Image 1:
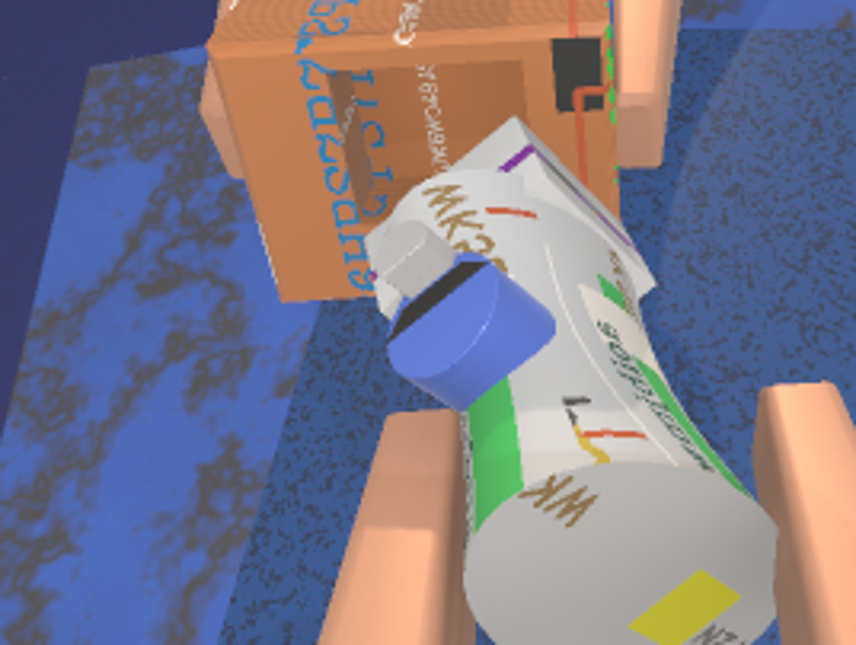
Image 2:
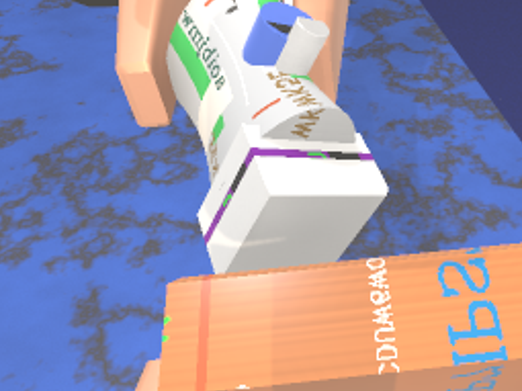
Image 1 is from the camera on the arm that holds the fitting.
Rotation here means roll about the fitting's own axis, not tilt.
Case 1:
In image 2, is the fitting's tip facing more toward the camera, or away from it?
toward
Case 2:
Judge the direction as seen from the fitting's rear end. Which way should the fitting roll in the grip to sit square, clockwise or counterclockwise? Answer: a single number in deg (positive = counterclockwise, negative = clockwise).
-32
